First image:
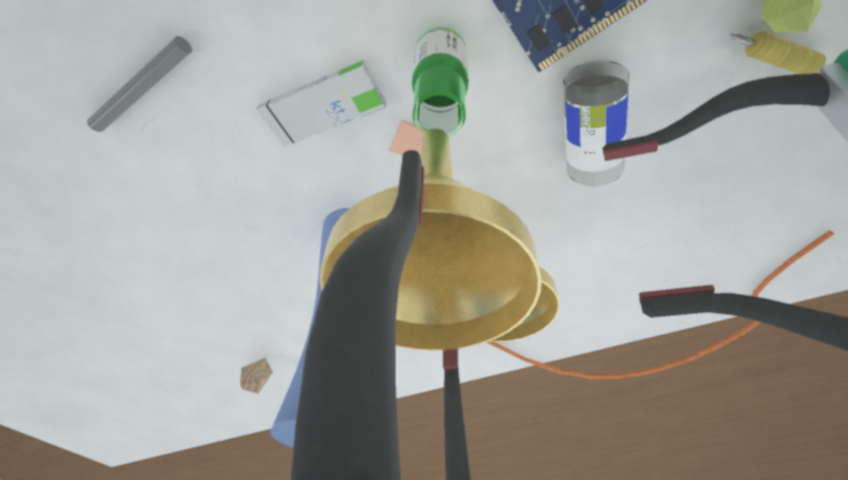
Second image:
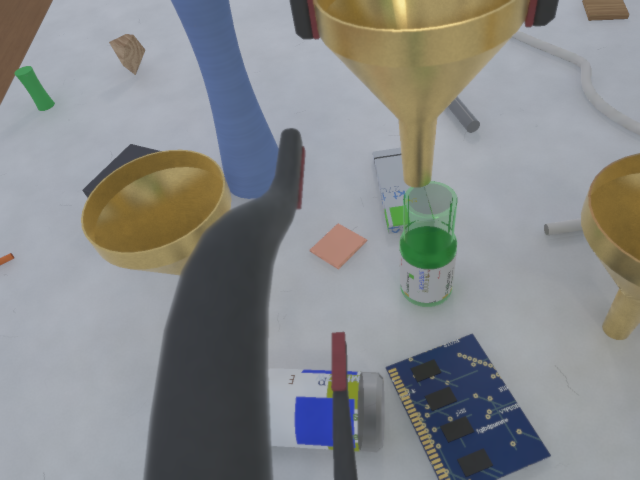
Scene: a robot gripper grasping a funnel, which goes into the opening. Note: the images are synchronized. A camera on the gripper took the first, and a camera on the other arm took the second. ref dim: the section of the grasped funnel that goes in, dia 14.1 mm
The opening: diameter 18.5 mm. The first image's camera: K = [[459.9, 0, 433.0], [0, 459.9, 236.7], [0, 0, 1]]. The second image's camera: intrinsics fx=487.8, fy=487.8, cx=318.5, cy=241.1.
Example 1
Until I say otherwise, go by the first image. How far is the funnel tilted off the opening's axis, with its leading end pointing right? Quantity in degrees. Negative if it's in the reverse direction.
0

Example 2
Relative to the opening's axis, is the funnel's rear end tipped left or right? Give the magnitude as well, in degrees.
0°

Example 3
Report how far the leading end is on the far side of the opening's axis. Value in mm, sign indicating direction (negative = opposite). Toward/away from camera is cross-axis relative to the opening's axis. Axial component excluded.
5.8

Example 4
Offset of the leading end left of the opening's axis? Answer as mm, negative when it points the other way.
1.1

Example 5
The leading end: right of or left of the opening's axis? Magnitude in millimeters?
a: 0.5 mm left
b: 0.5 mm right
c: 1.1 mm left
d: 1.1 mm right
c
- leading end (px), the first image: [435, 140]
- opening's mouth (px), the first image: [439, 116]
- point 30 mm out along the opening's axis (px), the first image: [437, 157]
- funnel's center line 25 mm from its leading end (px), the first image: [434, 177]
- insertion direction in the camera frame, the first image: [0.02, -0.69, 0.72]
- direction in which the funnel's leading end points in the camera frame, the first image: [0.02, -0.70, 0.71]
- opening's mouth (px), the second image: [430, 198]
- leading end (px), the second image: [417, 178]
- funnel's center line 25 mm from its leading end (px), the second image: [417, 128]
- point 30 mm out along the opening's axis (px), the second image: [432, 141]
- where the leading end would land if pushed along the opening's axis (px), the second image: [417, 194]
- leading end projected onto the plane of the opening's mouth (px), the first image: [436, 128]
